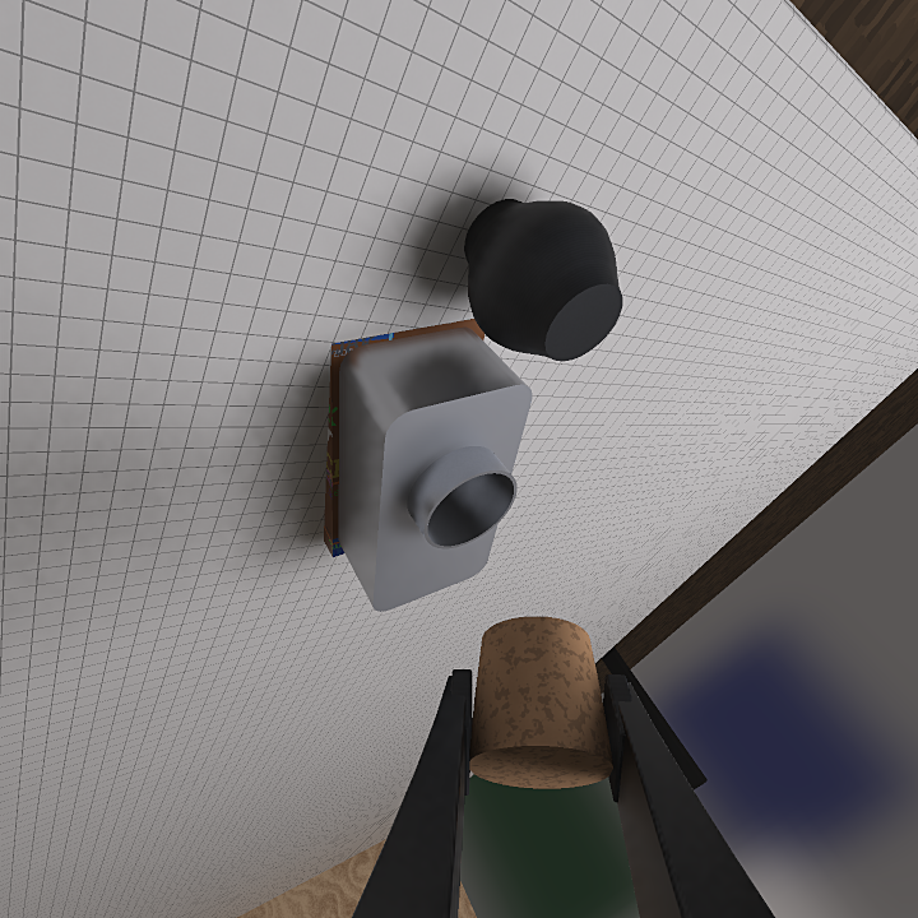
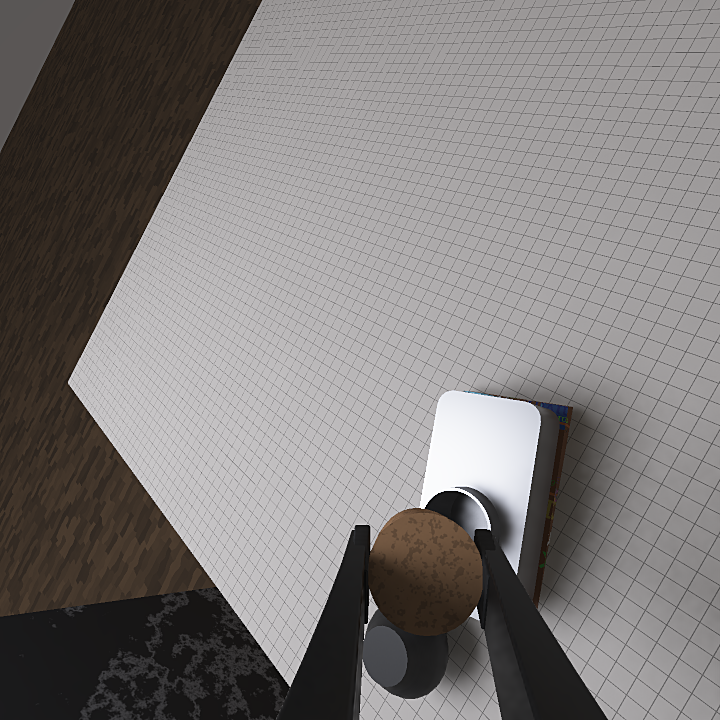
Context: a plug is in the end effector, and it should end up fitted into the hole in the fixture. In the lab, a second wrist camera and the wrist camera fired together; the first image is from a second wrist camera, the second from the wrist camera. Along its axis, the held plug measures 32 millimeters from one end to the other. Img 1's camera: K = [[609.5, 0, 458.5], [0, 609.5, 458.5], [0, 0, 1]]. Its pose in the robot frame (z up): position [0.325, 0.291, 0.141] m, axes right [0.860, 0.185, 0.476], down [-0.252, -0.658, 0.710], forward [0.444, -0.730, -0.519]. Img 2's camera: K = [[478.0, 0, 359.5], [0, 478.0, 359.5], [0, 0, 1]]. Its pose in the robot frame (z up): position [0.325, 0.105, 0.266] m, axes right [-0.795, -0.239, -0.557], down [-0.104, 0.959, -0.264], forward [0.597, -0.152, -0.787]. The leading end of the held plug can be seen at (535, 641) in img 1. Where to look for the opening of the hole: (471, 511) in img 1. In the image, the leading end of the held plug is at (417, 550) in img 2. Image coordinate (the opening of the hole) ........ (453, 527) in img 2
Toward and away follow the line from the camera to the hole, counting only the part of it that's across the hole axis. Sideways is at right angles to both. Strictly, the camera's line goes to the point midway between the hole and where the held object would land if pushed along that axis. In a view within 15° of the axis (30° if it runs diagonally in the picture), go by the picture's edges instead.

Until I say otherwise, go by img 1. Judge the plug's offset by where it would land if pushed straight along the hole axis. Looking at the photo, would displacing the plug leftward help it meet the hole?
No
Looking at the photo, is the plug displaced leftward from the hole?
Yes
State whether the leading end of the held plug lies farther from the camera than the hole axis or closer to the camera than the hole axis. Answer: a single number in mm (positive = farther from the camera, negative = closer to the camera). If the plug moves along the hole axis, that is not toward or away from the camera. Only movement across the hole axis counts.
-4.3
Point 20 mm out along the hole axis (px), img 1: (504, 555)
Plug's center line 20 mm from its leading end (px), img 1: (538, 716)
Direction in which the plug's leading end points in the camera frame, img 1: [0.05, -0.74, 0.67]
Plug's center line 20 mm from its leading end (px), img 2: (422, 563)
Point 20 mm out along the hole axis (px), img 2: (433, 532)
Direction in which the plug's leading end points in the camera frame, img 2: [0.05, 0.18, 0.98]
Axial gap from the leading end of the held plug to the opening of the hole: 48.7 mm
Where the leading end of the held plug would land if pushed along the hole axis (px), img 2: (470, 533)
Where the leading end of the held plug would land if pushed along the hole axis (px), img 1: (449, 518)
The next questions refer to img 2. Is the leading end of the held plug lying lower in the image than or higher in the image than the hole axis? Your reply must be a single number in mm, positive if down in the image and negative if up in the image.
4.5
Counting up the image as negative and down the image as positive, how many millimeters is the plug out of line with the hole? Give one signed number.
+4.5 mm
